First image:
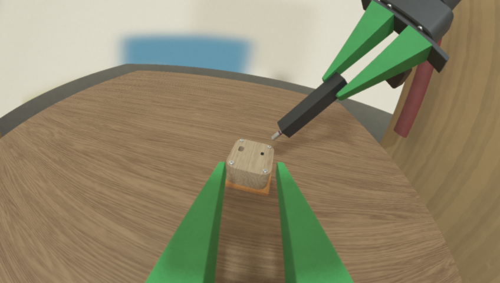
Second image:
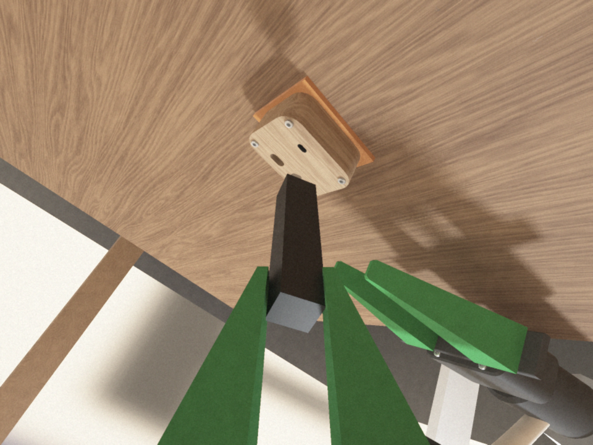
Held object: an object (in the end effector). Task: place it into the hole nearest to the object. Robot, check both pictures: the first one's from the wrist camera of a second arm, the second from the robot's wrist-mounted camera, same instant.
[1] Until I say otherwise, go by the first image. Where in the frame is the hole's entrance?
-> (262, 153)

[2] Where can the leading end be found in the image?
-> (272, 138)

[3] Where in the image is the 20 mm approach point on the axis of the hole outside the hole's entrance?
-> (266, 136)

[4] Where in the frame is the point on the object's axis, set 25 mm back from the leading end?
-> (292, 122)

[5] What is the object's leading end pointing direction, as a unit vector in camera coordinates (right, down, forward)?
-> [-0.68, 0.59, 0.44]

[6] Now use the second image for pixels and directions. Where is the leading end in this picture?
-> (296, 176)

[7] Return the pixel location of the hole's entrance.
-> (302, 148)

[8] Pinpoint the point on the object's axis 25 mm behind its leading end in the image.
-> (295, 204)

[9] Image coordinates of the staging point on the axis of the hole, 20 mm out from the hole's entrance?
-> (285, 176)

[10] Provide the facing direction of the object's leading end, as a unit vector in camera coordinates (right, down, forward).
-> [0.01, -0.57, 0.82]

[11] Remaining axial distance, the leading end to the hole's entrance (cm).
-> 2.03 cm

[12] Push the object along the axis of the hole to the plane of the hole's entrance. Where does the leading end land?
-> (312, 147)

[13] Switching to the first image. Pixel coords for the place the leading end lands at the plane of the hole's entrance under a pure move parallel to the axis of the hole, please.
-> (268, 156)

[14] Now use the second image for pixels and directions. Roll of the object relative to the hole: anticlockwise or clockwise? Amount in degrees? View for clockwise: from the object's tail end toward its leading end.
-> Hard to tell from this view: probably between 16 degrees anticlockwise and 51 degrees anticlockwise. A closer look or another angle would help.

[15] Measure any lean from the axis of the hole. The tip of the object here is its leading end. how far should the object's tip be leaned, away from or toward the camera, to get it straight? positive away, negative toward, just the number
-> -32°

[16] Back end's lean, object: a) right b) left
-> a

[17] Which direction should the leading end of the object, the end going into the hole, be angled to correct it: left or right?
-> right

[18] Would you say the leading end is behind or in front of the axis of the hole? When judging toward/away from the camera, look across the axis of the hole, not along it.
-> In front

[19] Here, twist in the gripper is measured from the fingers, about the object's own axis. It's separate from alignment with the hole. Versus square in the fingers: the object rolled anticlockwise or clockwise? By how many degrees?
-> Hard to tell from this view: probably between 39 degrees clockwise and 4 degrees clockwise. I'd look again from closer, or from another side.

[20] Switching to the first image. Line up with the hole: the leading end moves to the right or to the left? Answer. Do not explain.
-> Left
